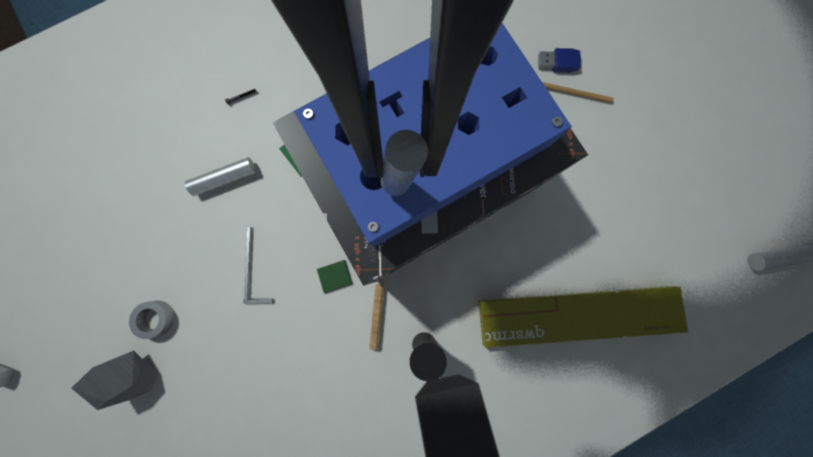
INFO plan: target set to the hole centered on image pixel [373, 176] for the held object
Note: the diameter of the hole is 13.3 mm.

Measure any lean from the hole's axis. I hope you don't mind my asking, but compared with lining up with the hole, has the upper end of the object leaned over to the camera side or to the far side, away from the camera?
Camera side
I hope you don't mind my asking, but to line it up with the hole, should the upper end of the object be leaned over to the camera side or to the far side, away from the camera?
Far side
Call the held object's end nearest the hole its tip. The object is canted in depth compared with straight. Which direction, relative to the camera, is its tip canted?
Away from the camera
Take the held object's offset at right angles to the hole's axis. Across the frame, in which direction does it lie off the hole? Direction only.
right
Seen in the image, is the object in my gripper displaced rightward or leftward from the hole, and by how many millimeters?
Rightward, 8.9 mm
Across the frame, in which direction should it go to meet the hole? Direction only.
left
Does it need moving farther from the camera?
Yes.
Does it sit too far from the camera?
No.
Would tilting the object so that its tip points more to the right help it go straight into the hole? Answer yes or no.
yes
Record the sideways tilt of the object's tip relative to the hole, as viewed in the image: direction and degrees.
Left, 5°
